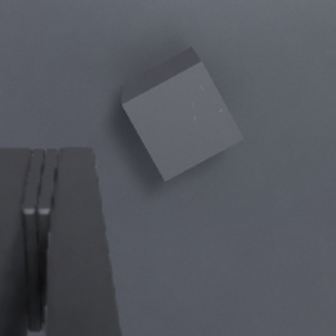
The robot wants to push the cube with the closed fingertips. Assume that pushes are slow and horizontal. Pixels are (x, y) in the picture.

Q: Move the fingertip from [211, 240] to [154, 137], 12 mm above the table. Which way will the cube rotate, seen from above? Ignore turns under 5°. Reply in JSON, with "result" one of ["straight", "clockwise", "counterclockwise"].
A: {"result": "clockwise"}
